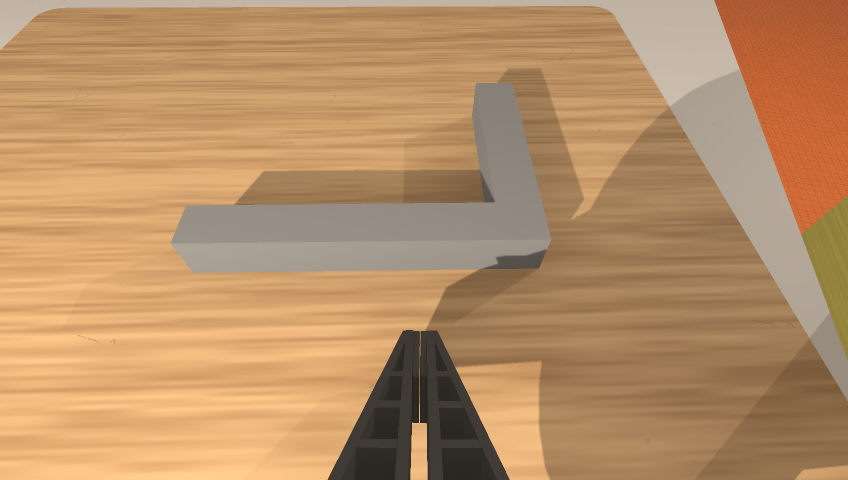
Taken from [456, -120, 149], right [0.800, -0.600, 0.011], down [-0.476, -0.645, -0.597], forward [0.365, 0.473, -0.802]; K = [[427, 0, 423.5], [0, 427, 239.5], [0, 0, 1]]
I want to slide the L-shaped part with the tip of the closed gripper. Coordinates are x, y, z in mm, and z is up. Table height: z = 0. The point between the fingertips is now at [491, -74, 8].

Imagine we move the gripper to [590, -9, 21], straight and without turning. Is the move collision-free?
No.
